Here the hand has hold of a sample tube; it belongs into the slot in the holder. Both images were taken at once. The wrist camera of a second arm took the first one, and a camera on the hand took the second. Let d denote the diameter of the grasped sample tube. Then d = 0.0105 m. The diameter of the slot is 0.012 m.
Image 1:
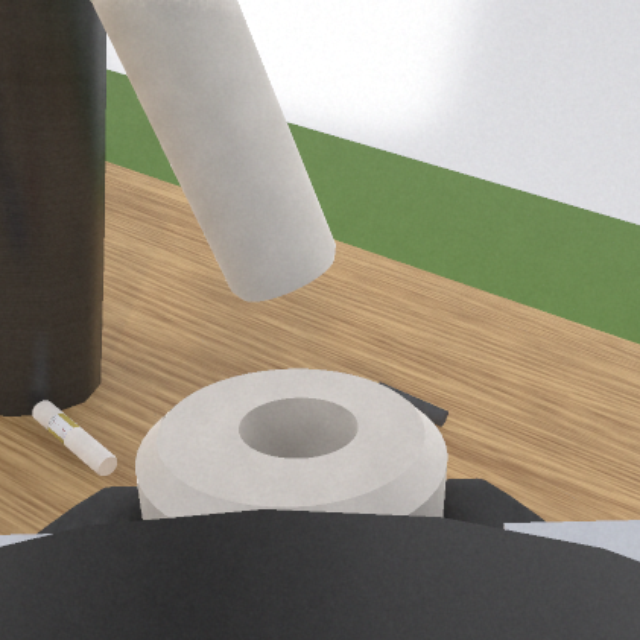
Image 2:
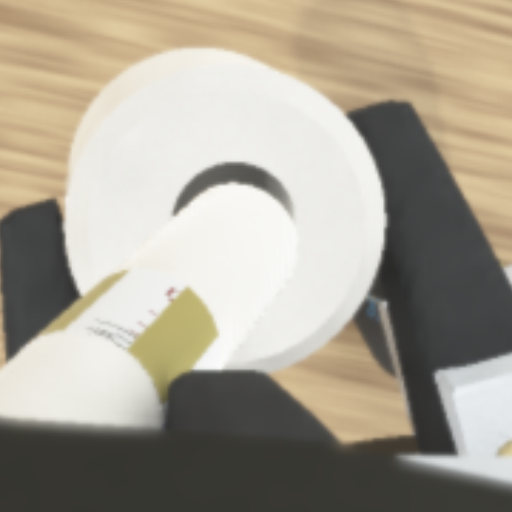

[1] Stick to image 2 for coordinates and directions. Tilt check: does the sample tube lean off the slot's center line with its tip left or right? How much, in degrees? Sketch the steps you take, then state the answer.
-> Tip at x=240, y=240
30 mm back along its center line: x=128, y=361
If it were straight, that would be at x=289, y=322
The difference has a component of 157.6 px left
At about 15.2 px/mm, that's 157.6 / 15.2 = 10.4 mm
Its back end leans asin(10.4 / 30) = 20° that way, so its tip points right
Answer: right, 20°
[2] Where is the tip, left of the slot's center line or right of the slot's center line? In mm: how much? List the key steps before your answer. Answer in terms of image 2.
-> Tip at x=240, y=240, slot at x=233, y=223
Gap along the axis ≈ 15.3 mm
Pushed straight in, it lands at x=222, y=212
Its miss has a component of 10.9 px left
Scale that way ≈ 10.45 px/mm
Offset = 10.9 / 10.45 = 1.0 mm
Answer: left, 1.0 mm
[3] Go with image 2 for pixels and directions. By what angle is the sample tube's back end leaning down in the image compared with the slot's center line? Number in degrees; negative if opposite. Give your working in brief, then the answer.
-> Tip at x=240, y=240
30 mm back along its center line: x=128, y=361
If it were straight, that would be at x=289, y=322
The difference has a component of 45.6 px down in the image
At about 14.81 px/mm, that's 45.6 / 14.81 = 3.1 mm
Its back end leans asin(3.1 / 30) = 6° that way, so its tip points up in the image
Answer: +6
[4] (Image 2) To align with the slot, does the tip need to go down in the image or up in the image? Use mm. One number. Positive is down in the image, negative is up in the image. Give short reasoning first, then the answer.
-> Tip at x=240, y=240, slot at x=233, y=223
Gap along the axis ≈ 15.3 mm
Pushed straight in, it lands at x=222, y=212
Its miss has a component of 11.6 px up in the image
Scale that way ≈ 10.32 px/mm
Offset = 11.6 / 10.32 = 1.1 mm
Answer: +1.1
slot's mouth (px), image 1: x=298, y=426
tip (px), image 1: x=286, y=275
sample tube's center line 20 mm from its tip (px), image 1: x=189, y=55
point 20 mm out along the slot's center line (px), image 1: x=292, y=229
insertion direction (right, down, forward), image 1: [0.01, 0.87, 0.49]
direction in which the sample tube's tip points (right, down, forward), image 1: [0.37, 0.80, 0.46]
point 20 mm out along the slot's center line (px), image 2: x=258, y=264
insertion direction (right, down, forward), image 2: [0.00, -0.15, 0.99]
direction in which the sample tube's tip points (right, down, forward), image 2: [0.34, -0.24, 0.91]
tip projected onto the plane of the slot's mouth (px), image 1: x=291, y=419
